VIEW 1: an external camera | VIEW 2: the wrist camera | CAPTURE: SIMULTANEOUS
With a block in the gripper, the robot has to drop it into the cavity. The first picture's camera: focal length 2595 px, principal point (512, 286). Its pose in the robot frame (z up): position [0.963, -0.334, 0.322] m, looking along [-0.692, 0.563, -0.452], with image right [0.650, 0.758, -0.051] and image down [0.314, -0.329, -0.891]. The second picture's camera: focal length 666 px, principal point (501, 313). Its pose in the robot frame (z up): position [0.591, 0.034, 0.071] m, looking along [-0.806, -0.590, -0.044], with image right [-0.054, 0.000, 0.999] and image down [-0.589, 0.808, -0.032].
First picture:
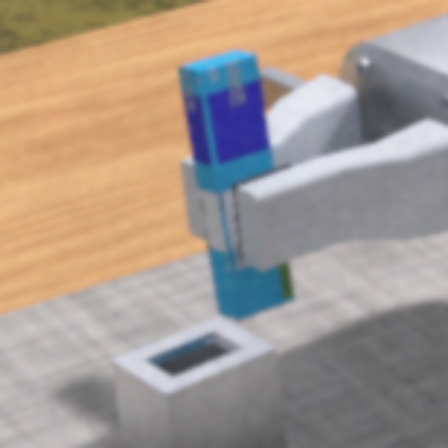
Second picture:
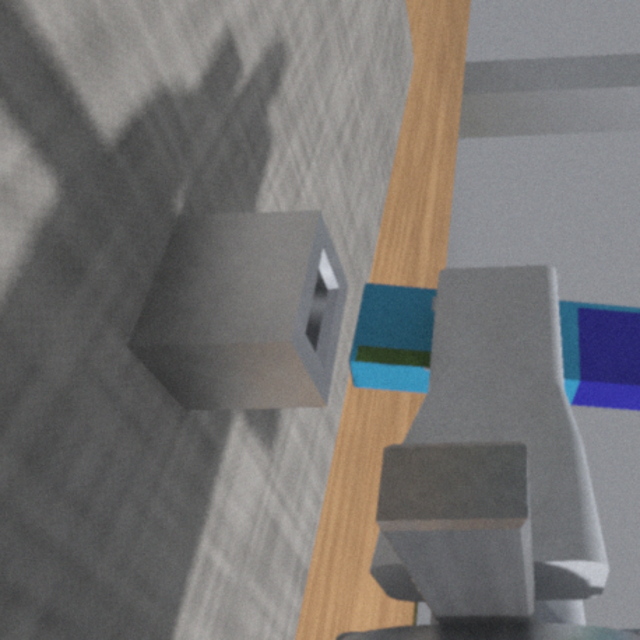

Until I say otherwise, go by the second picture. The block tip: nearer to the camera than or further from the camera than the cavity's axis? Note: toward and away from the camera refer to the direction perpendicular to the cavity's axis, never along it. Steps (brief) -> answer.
The second picture: leading end at (358, 334), cavity at (323, 308)
The first picture: leading end at (257, 308), cavity at (193, 353)
Let g be the gap along the axis, d the offset away from the second picture's camera, and s the offset downward in the second picture
s ≈ 5.0 mm
In the second picture it looks 5.8 mm out along the axis: 0.95 g + 0.3 d - 0.01 s = 5.8
In the first picture it looks 16.2 mm across the axis (right is positive): -0.92 d + 0.39 s = 16.2
Solving: g = 11.0 mm, d = -15.5 mm
So: Nearer
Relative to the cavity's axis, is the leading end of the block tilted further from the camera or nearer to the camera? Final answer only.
Nearer
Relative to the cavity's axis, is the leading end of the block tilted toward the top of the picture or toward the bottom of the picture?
Up
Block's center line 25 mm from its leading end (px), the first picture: (241, 209)
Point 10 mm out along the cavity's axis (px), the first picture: (189, 317)
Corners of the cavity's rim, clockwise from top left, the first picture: (153, 359), (212, 335), (234, 348), (174, 372)
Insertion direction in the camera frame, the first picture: [0.05, 0.89, 0.45]
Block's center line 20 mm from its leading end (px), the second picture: (471, 343)
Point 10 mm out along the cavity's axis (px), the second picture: (372, 307)
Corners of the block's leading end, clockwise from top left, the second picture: (364, 282), (367, 310), (352, 387), (348, 361)
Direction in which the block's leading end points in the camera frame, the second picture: [-0.99, -0.09, -0.06]
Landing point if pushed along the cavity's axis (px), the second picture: (297, 336)
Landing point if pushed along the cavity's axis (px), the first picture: (261, 348)
